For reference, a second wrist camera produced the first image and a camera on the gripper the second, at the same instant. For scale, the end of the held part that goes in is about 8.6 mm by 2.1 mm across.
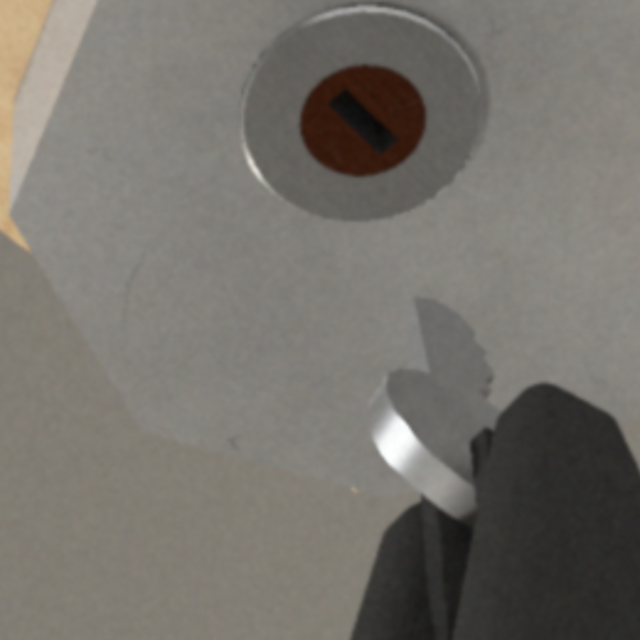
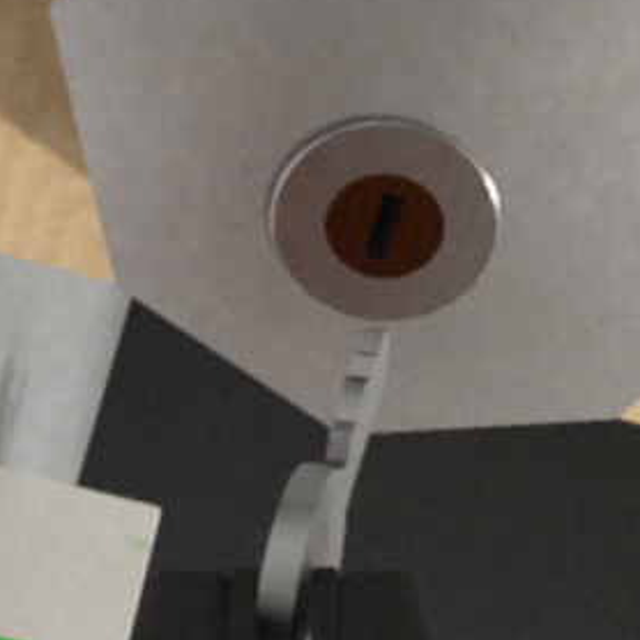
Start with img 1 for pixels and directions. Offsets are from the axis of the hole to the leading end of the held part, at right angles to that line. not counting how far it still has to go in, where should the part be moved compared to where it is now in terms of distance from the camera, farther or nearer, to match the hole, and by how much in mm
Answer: nearer, 3.9 mm
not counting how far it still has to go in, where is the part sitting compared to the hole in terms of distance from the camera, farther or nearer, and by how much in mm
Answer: farther, 3.9 mm
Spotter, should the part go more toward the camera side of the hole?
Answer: Yes
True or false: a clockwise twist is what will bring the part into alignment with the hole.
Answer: True
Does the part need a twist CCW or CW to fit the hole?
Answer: It needs a 15° twist CW.
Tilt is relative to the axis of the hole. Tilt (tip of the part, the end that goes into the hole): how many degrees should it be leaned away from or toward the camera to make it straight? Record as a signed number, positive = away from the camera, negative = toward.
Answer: -16°
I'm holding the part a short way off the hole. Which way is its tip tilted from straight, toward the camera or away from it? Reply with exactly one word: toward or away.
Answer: away
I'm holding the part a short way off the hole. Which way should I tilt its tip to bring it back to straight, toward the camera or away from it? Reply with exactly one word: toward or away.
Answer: toward
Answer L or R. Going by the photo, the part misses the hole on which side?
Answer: R
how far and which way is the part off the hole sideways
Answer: 3.1 mm right
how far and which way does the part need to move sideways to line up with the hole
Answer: 3.1 mm left
